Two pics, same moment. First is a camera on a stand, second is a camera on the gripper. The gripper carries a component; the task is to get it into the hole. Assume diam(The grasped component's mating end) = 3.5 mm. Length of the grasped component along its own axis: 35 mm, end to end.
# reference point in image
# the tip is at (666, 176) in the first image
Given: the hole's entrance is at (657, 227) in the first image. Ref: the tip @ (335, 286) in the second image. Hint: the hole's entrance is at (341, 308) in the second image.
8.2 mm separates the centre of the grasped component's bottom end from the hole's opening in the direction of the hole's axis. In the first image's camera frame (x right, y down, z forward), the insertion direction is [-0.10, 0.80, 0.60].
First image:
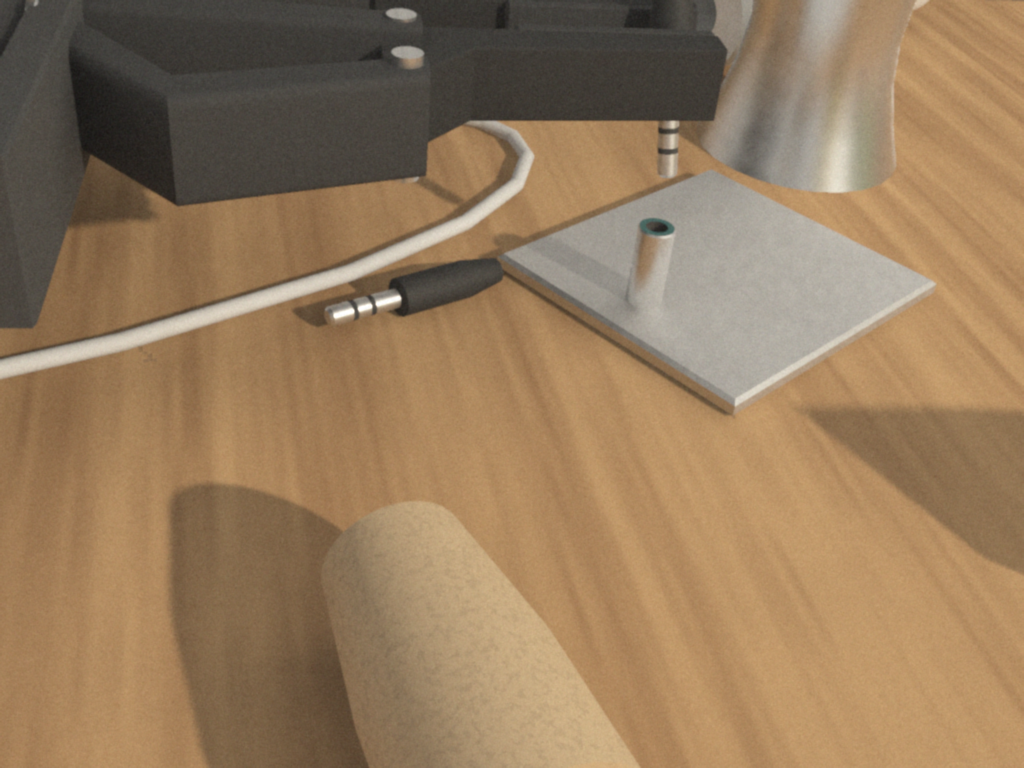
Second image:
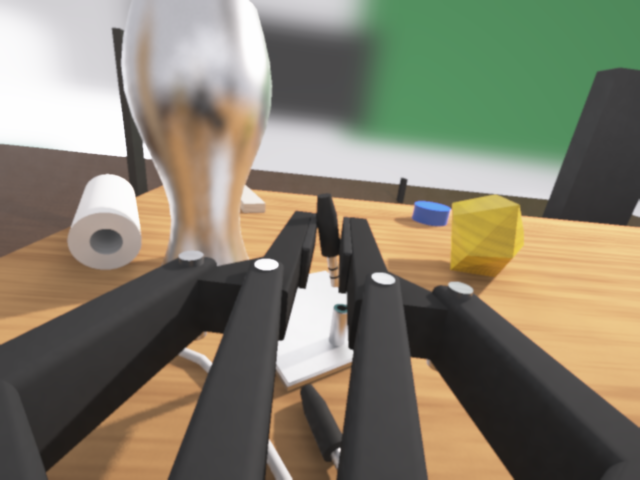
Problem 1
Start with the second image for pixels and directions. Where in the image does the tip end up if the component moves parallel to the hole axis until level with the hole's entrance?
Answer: (332, 305)
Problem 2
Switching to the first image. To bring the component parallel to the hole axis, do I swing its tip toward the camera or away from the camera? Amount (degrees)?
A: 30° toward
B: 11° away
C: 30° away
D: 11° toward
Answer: B
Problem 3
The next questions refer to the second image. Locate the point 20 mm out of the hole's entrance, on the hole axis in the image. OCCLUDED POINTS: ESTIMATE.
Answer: (349, 259)
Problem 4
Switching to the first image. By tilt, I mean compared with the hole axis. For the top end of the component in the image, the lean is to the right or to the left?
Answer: left
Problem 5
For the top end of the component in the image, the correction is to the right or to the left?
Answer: right
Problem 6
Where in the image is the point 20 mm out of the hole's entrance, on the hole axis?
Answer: (676, 121)
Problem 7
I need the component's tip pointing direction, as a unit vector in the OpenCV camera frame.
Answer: [0.02, 0.91, 0.42]
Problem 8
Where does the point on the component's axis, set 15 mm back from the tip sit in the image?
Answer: (669, 89)
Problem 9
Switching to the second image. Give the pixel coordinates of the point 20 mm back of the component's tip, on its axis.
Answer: (329, 237)
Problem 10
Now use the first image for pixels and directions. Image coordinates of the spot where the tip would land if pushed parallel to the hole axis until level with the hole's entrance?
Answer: (659, 217)
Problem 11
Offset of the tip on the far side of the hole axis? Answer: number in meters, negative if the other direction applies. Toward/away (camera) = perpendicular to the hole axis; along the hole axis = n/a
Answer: +0.004
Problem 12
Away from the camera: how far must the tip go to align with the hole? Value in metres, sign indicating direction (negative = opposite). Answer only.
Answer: -0.004
